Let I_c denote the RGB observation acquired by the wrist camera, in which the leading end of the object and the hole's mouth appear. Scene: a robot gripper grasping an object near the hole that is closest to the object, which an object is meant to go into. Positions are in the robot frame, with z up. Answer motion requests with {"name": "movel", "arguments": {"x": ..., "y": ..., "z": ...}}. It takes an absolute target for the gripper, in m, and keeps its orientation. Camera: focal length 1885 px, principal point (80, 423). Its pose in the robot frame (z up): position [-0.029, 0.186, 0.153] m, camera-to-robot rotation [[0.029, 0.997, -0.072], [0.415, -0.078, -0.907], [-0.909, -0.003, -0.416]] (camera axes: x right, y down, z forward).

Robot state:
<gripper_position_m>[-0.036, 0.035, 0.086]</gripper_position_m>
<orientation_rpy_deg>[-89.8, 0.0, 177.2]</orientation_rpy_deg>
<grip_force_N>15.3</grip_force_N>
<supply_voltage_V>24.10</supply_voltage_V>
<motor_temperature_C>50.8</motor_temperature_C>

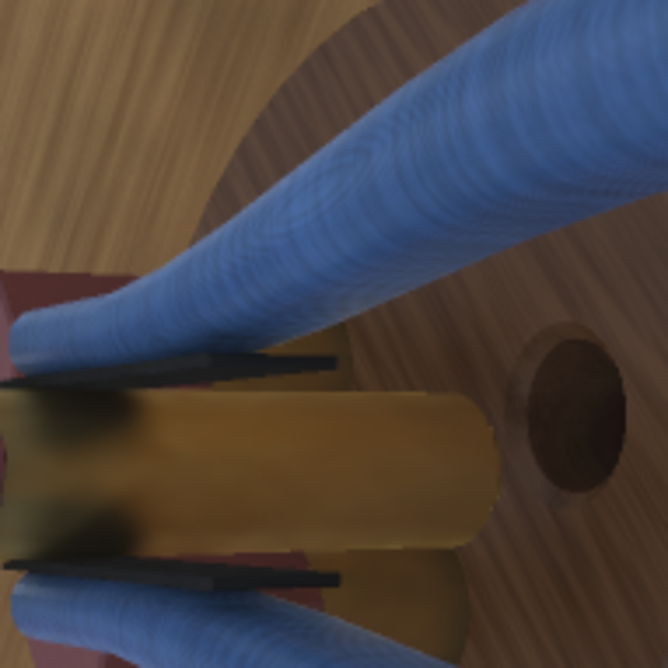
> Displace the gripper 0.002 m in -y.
{"name": "movel", "arguments": {"x": -0.036, "y": 0.033, "z": 0.086}}
